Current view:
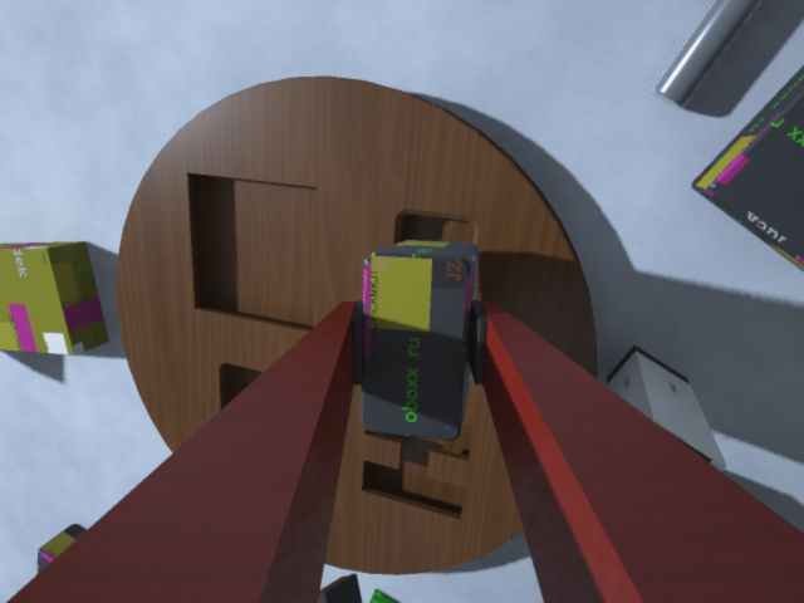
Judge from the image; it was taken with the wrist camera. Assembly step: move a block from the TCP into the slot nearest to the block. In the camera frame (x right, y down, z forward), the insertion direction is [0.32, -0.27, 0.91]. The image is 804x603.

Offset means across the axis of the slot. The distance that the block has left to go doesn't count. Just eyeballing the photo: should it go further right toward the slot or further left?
It should go further left.
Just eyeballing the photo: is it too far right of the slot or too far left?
It's too far right.
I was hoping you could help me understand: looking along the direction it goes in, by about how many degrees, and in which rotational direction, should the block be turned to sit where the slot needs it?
4° clockwise
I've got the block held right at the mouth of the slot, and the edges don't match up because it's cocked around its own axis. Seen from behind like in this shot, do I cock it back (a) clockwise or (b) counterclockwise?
a
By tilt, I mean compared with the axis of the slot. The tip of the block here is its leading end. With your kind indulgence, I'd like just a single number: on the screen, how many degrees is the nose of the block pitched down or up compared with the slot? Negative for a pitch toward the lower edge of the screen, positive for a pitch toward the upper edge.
-6°
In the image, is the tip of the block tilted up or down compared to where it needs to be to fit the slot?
down
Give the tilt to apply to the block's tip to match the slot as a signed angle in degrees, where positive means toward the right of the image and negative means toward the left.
+8°
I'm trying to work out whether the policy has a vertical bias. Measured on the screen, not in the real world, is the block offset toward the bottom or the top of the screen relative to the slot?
Bottom
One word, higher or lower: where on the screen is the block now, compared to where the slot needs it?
lower
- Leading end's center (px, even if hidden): [437, 309]
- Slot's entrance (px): [430, 281]
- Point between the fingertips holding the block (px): [417, 330]
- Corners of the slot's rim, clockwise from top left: [400, 213], [474, 222], [459, 347], [391, 334]
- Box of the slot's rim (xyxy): [391, 213, 474, 347]
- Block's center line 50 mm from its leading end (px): [413, 347]
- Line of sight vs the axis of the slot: 21°
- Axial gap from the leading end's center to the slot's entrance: 0.0167 m
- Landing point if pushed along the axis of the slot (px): [448, 296]
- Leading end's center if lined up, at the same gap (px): [417, 293]
